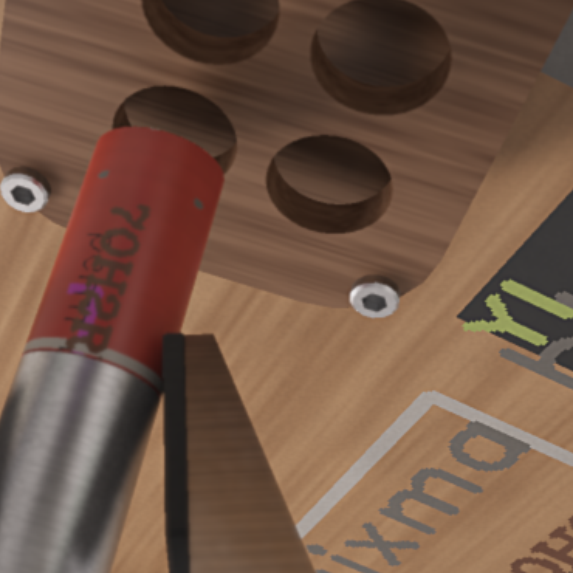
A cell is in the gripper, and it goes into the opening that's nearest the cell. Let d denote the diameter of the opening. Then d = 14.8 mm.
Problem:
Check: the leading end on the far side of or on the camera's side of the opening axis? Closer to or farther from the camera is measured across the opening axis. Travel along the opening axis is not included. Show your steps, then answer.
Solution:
Leading end at (161, 162), opening at (174, 138)
Gap along the axis ≈ 8.7 mm
Pushed straight in, it lands at (178, 114)
Its miss has a component of 24.1 px towards the camera
Scale that way ≈ 6.81 px/mm
Offset = 24.1 / 6.81 = 3.5 mm
Final answer: camera's side
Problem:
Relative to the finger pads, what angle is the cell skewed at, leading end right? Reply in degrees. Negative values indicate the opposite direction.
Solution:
17
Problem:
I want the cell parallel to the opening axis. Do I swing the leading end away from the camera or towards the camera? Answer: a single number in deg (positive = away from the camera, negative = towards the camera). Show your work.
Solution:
If it were straight, the cell would be seen about 41° from end-on
It's seen about 61° from end-on
Its back end leans 61 - 41 = 20° away from the camera, so its leading end points towards the camera
Final answer: 20
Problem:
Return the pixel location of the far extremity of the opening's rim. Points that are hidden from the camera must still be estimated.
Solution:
(158, 183)
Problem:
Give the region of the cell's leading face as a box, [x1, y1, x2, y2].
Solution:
[97, 124, 225, 196]
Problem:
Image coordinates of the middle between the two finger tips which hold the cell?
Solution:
(69, 362)
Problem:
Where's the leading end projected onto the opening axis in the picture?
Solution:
(157, 186)
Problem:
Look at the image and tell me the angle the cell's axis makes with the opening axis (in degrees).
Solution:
21
